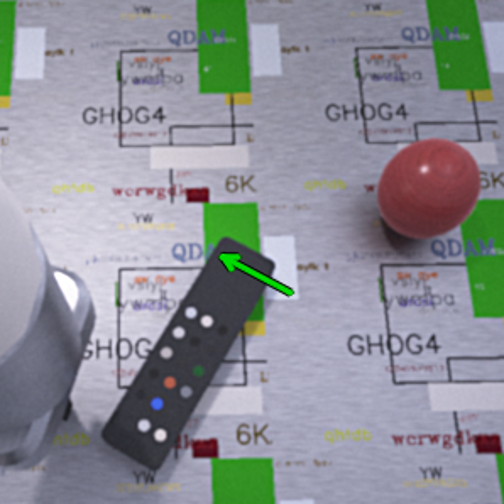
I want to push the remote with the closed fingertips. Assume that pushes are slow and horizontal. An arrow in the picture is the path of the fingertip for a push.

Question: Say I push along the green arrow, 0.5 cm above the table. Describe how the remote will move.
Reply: It slides, and turns counterclockwise by about 25° (seen from above).
